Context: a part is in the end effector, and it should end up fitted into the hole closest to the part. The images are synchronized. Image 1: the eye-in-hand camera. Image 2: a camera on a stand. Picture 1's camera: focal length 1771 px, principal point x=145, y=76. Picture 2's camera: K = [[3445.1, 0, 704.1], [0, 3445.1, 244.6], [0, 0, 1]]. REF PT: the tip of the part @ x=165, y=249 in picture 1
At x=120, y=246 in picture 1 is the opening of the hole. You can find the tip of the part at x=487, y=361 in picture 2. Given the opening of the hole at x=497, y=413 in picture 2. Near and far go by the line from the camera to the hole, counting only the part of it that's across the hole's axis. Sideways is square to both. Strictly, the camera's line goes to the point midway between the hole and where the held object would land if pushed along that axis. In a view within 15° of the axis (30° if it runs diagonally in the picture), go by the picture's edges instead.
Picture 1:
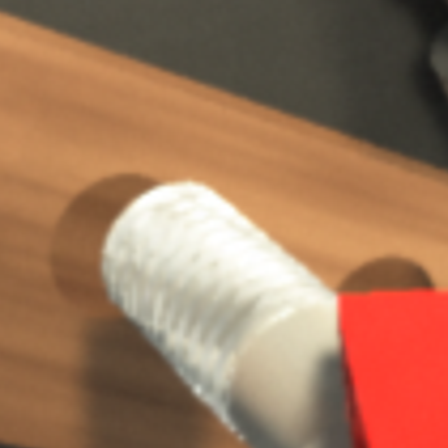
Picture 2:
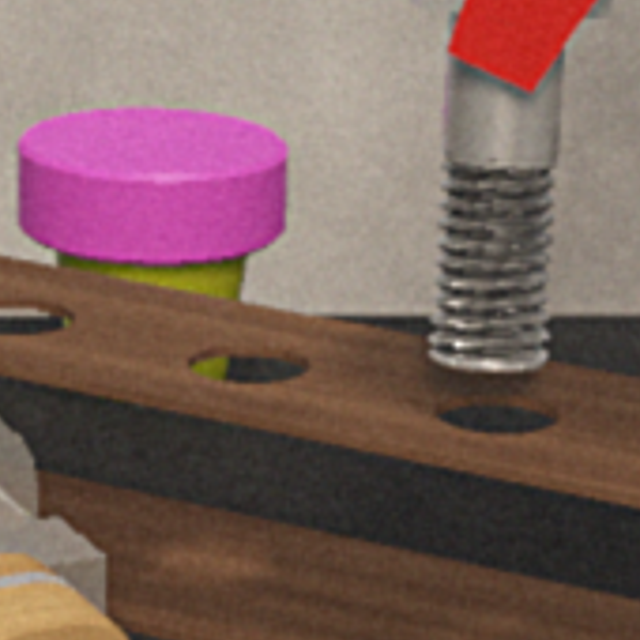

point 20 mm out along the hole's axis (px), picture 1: x=207, y=306
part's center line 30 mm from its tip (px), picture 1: x=313, y=389
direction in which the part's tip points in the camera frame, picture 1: [-0.44, -0.35, 0.83]
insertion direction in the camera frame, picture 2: [-0.07, 0.96, 0.28]
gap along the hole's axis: 0.0078 m
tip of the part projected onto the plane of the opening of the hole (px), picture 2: x=484, y=417
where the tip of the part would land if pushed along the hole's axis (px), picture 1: x=133, y=228
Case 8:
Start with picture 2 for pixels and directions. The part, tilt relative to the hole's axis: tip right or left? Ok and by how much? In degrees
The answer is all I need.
0°
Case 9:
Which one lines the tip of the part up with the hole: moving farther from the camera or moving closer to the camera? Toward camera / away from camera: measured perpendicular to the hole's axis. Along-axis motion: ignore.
farther
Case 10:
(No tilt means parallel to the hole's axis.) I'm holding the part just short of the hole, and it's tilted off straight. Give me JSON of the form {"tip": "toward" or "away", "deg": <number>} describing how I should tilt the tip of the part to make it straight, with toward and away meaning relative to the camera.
{"tip": "away", "deg": 8}
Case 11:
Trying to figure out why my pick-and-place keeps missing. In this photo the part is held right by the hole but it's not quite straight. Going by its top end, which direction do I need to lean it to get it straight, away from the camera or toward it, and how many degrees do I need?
Toward the camera, 8°
